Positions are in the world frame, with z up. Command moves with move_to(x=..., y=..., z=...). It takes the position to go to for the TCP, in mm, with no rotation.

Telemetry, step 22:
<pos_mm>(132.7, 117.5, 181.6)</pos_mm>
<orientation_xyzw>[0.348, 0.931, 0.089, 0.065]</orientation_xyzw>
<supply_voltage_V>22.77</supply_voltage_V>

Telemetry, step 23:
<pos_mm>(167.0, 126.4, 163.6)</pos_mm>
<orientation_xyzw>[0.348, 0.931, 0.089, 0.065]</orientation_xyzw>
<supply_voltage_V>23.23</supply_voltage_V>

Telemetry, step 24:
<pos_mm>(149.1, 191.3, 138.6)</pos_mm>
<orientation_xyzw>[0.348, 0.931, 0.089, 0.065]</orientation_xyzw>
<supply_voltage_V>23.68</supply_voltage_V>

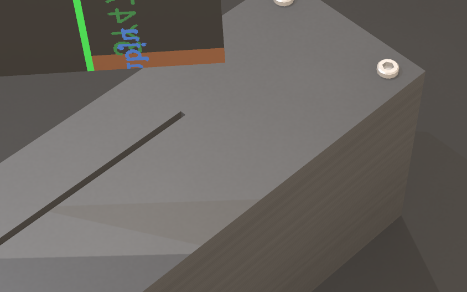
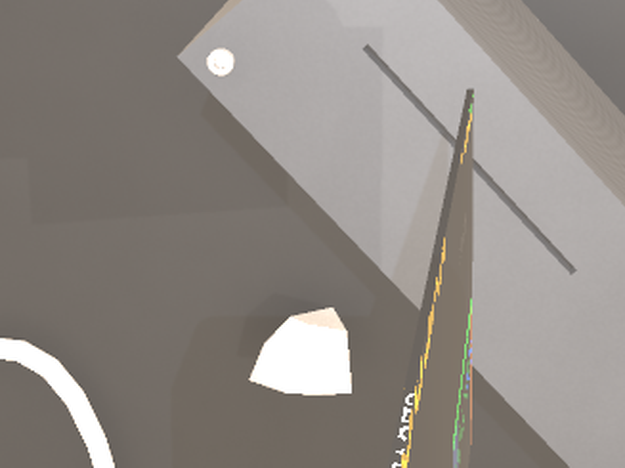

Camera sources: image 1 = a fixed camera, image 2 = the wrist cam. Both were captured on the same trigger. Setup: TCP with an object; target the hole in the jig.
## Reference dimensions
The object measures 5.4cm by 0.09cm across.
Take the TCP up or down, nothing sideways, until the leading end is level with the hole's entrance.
move_to(x=149.1, y=191.3, z=108.7)
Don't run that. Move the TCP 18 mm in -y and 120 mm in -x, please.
move_to(x=29.1, y=173.3, z=138.6)
